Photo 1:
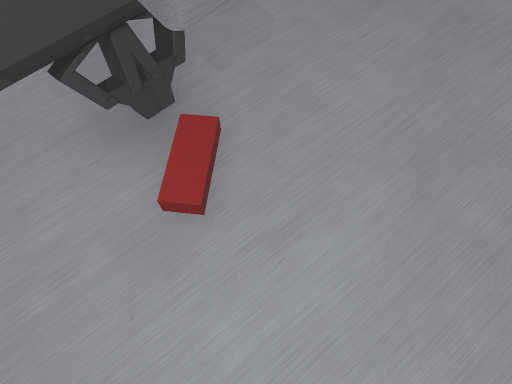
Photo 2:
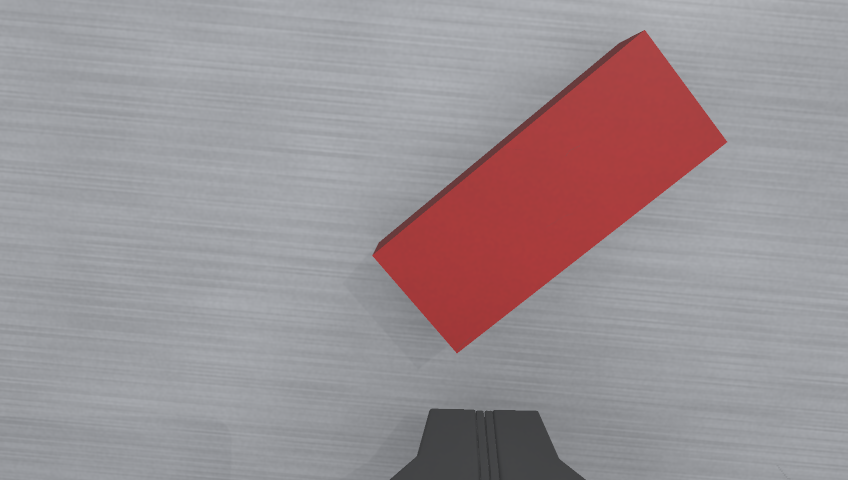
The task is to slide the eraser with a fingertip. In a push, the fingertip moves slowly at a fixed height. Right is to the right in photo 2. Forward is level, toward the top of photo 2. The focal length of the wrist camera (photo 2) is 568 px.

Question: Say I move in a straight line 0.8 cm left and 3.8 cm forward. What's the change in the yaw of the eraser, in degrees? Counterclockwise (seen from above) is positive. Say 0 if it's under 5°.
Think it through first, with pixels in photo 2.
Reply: The push goes from (480, 446) to (437, 244).
In photo 2, it goes mostly up.
The center of mass is at (539, 196).
The push's line passes left of the center of mass.
Pushing up, left of the center of mass, turns it clockwise.
Answer: -32
